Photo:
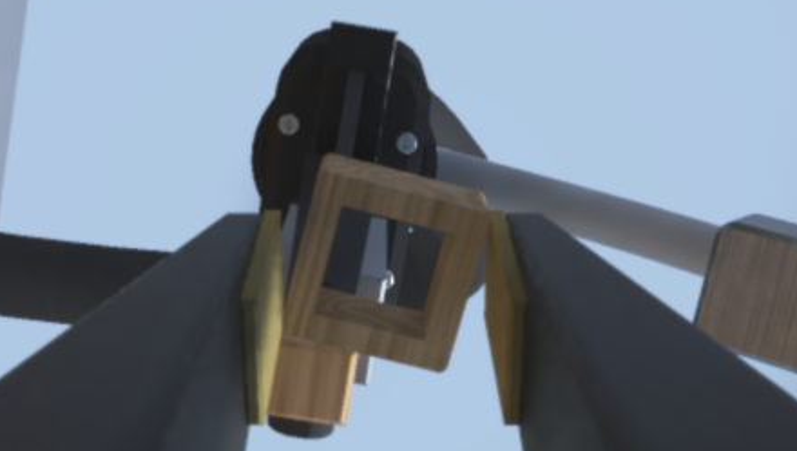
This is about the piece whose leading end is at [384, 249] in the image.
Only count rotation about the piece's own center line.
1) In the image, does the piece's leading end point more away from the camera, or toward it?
Away
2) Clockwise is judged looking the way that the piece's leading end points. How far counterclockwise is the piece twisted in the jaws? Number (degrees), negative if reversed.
-14.6
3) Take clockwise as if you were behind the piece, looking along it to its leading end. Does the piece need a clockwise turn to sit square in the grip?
No
